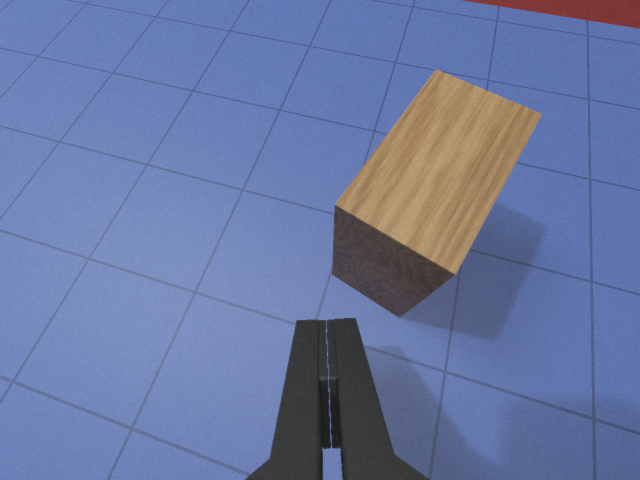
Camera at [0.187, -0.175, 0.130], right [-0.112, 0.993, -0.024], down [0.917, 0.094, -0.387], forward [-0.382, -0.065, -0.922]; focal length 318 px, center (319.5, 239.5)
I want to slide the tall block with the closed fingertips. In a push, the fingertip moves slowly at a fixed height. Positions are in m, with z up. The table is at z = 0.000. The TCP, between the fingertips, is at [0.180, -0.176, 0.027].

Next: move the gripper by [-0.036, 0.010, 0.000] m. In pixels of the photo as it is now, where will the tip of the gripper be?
[366, 245]

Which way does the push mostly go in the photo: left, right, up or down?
up

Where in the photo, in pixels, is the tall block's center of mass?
[415, 211]

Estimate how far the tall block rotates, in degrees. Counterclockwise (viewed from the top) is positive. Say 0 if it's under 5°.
-11

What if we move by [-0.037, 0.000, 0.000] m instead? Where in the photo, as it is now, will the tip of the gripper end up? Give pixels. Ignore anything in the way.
[338, 241]

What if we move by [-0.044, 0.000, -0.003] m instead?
[339, 226]
